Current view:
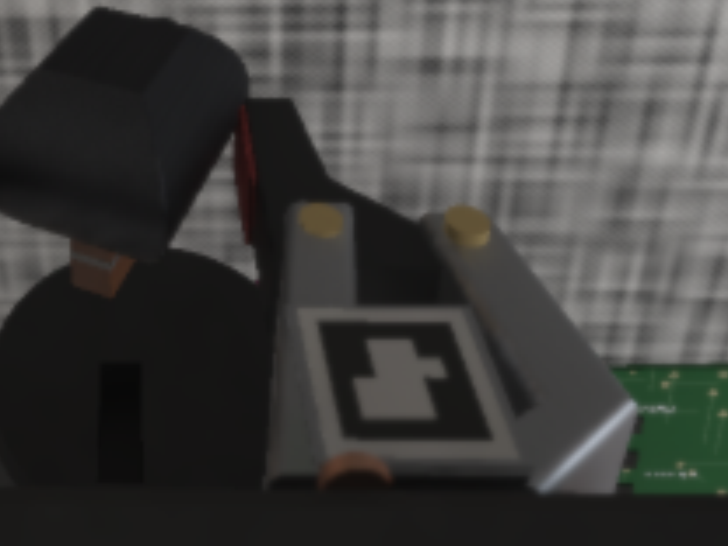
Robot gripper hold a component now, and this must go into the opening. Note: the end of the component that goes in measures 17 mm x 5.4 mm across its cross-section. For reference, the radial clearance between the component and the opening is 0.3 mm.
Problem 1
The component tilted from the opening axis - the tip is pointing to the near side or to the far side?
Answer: near side

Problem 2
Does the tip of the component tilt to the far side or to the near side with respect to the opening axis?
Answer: near side

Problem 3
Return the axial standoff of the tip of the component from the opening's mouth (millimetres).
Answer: 28

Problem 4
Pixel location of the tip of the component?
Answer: (120, 248)

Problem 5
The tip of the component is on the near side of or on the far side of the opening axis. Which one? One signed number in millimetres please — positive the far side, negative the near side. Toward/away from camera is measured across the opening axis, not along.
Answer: +5

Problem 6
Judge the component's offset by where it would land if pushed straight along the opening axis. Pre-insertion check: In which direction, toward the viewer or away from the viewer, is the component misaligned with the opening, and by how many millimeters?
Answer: Away from the viewer, 5 mm

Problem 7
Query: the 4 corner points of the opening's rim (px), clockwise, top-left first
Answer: (99, 362), (141, 362), (143, 483), (96, 483)

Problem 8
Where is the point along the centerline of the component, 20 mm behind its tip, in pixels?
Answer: (119, 119)

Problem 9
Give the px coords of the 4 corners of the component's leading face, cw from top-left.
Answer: (127, 204), (162, 215), (111, 298), (74, 285)

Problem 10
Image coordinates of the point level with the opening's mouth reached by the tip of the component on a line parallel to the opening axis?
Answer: (119, 387)

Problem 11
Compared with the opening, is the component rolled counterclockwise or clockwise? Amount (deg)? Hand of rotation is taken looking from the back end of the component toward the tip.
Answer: 24° clockwise

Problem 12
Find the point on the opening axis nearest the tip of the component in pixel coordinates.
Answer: (121, 280)

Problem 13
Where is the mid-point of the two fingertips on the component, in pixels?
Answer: (115, 129)

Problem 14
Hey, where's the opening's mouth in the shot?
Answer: (120, 419)

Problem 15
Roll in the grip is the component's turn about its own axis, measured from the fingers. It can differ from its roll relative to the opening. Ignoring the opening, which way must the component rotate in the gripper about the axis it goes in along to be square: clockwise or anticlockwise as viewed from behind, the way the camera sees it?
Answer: anticlockwise

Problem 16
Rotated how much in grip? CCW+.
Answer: -24°

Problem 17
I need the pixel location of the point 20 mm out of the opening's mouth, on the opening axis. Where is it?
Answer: (121, 324)
